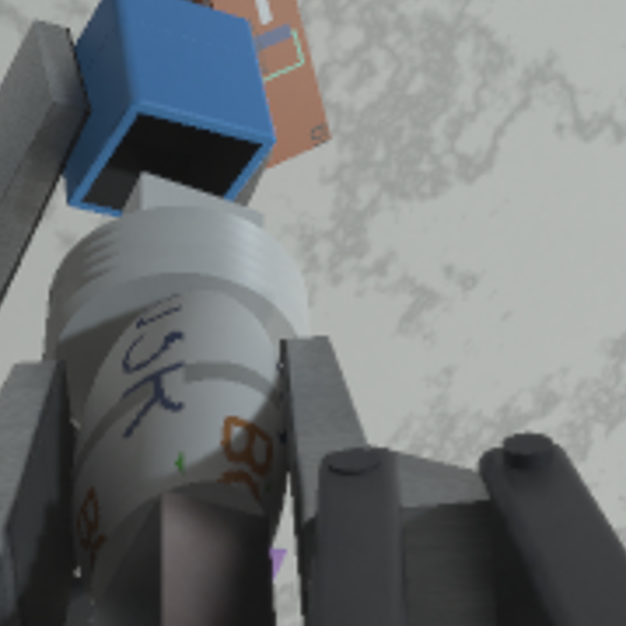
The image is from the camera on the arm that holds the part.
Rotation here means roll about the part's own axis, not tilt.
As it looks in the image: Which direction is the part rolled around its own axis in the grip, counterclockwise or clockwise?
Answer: clockwise

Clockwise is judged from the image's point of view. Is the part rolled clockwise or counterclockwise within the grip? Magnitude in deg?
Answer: clockwise, 28°
